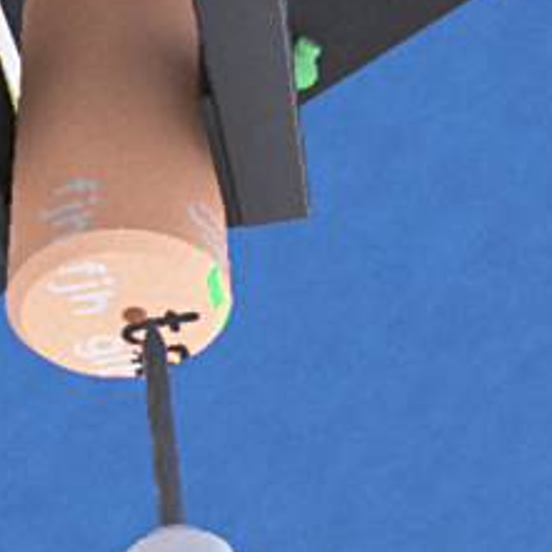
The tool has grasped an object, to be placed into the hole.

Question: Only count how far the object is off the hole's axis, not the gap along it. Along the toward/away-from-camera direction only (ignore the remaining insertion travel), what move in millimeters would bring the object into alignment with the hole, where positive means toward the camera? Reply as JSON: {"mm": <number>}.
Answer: {"mm": -22.2}

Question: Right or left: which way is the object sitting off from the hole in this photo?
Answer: right

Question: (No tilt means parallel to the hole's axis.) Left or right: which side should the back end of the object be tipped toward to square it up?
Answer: Left

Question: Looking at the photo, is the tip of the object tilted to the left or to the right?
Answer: To the left.

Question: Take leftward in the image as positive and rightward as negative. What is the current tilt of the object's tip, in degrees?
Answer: 3.2°

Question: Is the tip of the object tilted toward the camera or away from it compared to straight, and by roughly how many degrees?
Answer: Away from the camera, 3.5°

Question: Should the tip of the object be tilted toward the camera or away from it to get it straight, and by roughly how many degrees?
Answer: Toward the camera, 3.5°
